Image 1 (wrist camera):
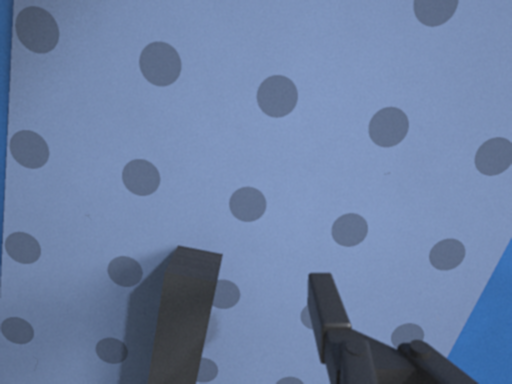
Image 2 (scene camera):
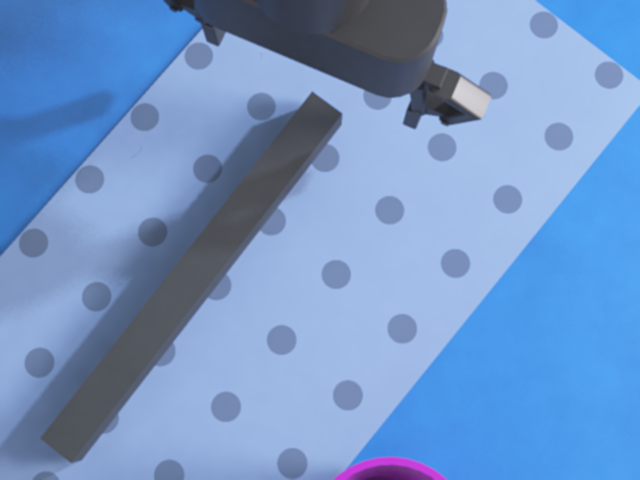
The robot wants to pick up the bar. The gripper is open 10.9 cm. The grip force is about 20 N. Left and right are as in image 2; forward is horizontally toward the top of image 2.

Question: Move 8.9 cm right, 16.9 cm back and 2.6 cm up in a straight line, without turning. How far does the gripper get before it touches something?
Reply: All the way
